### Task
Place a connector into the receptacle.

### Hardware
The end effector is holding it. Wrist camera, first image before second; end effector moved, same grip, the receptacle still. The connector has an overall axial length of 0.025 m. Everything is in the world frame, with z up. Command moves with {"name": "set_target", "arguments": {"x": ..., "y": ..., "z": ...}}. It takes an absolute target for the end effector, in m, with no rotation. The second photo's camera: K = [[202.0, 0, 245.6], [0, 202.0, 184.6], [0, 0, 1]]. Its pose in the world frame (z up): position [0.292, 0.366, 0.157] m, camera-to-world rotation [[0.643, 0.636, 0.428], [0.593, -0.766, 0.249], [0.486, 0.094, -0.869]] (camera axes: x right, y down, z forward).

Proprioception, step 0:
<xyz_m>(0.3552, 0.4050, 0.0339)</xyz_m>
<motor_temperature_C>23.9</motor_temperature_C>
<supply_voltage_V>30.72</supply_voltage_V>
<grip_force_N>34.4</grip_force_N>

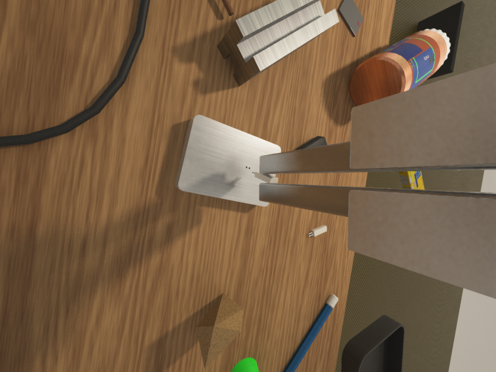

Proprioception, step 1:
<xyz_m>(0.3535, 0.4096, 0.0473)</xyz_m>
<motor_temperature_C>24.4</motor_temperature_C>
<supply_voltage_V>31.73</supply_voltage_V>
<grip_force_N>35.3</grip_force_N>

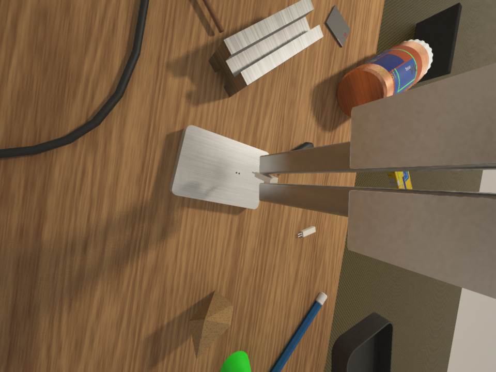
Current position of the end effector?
(0.3535, 0.4096, 0.0473)
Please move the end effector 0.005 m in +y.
{"name": "set_target", "arguments": {"x": 0.3535, "y": 0.4146, "z": 0.0473}}
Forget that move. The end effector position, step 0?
(0.3552, 0.4050, 0.0339)
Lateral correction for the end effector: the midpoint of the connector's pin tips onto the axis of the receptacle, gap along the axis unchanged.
{"name": "set_target", "arguments": {"x": 0.3528, "y": 0.4070, "z": 0.0473}}
